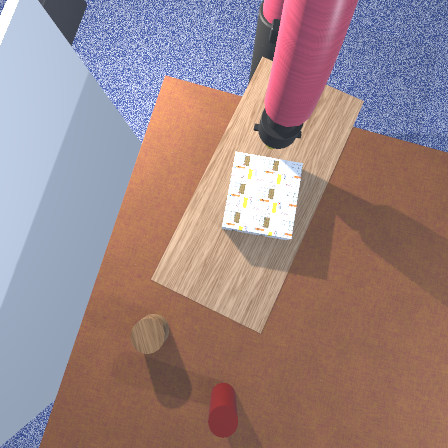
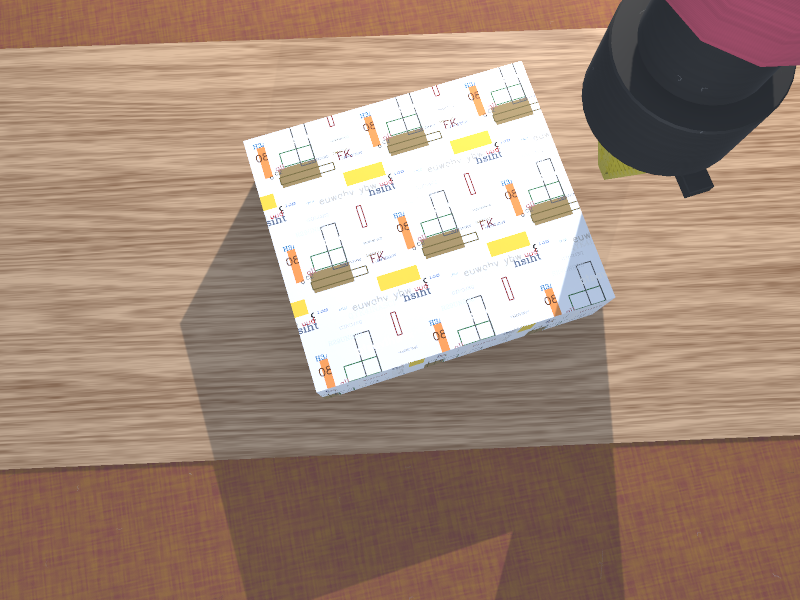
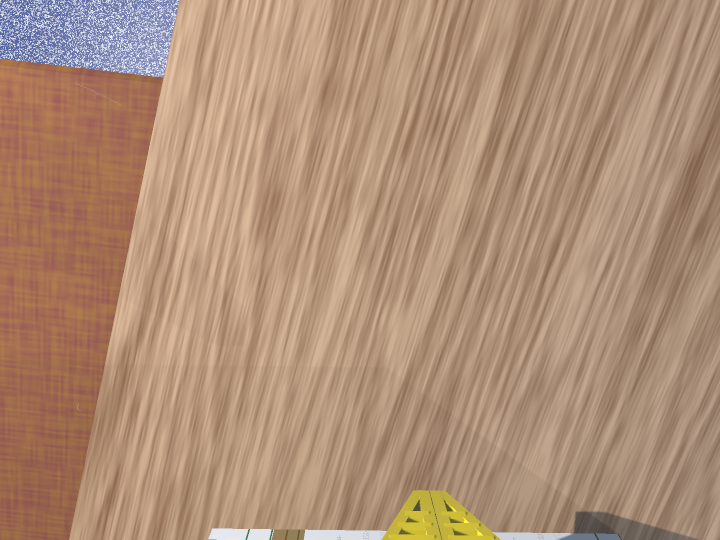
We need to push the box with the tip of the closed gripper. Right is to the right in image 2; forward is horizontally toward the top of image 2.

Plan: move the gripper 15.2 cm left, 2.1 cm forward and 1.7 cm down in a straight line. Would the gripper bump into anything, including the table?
Yes.
